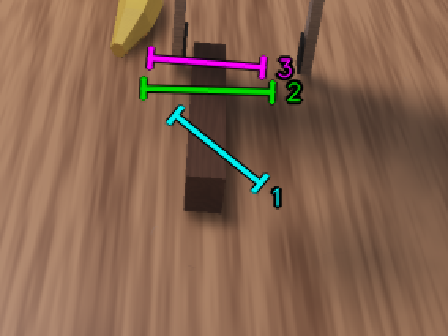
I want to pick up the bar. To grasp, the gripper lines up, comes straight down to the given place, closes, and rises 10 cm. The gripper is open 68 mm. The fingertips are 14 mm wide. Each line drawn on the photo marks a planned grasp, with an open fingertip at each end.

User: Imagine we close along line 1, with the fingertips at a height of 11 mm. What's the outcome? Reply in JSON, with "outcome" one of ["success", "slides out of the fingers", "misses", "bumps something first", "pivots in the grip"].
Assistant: {"outcome": "success"}
